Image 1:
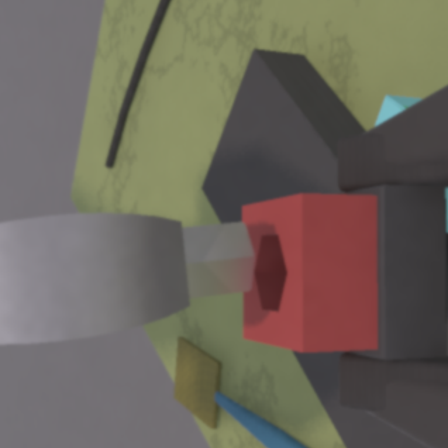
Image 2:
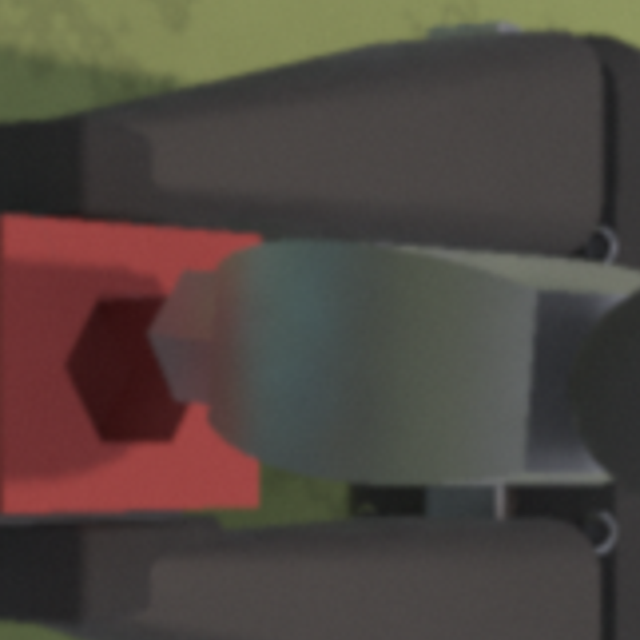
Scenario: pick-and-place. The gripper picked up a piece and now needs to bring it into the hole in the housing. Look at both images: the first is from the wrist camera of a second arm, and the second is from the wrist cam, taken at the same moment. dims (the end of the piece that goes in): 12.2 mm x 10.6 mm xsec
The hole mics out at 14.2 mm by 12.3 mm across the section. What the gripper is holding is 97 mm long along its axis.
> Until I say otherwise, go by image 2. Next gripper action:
Swing the piece's tail end 6° toward the top of the picture, pivoting on its tip. Shift the piece 2 mm toward the bottom of the picture and 3 mm toward the viewer. Then slide it straight in.
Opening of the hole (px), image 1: (269,272)
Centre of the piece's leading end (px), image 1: (241,256)
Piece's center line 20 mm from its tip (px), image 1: (114,270)
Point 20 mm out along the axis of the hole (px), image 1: (148,273)
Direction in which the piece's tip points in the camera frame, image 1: [0.94, -0.11, 0.33]
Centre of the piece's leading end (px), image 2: (207,335)
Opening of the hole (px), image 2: (137,367)
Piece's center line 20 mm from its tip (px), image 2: (366,354)
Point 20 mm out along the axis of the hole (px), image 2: (290,362)
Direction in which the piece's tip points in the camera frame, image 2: [-0.70, -0.10, 0.71]
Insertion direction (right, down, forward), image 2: [-0.71, 0.00, 0.71]
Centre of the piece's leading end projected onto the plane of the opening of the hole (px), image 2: (164,337)
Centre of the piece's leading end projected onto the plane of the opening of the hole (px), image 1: (276,256)
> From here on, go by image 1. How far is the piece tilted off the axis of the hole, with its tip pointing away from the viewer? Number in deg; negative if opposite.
0
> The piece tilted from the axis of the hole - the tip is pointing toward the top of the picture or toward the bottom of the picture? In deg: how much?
6° up
